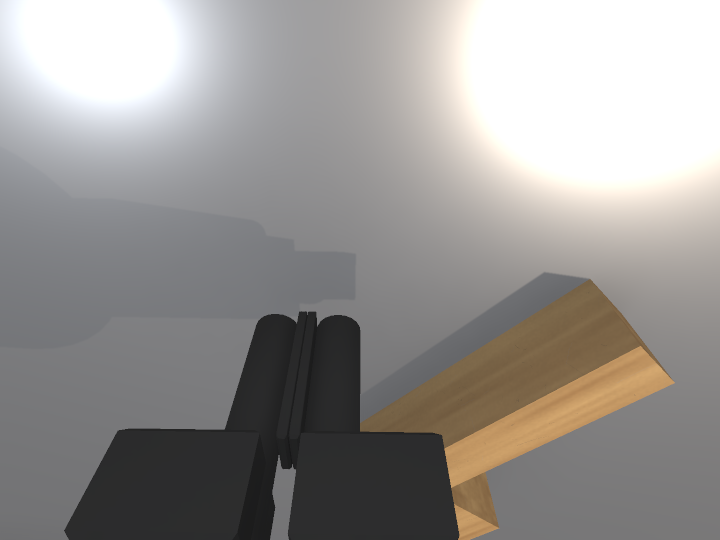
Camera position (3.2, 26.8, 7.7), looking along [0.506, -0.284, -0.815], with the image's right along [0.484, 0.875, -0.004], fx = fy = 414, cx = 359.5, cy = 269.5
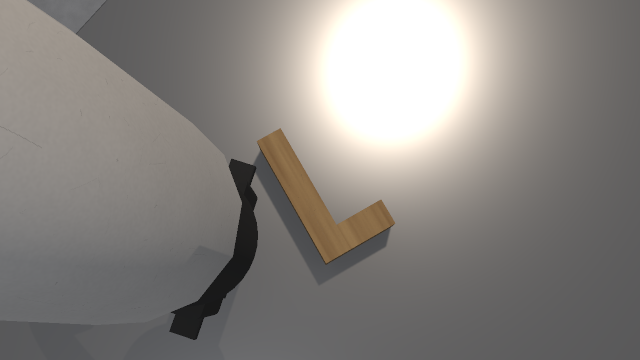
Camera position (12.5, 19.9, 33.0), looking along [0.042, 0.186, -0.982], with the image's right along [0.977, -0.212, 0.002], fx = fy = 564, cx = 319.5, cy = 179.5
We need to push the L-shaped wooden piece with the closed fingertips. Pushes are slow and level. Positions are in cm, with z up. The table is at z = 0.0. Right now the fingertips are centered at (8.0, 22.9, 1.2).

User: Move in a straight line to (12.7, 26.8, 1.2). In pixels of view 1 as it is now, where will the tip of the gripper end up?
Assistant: (547, 393)

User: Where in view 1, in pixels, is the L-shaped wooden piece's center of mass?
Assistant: (470, 431)

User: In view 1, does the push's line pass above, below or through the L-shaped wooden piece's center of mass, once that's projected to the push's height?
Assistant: Above it

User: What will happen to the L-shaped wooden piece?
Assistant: It slides, and turns clockwise by about 25° (seen from above).

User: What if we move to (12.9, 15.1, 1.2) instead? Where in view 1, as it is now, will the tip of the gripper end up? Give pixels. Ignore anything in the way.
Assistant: (190, 507)

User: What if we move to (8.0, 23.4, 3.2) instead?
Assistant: (323, 398)
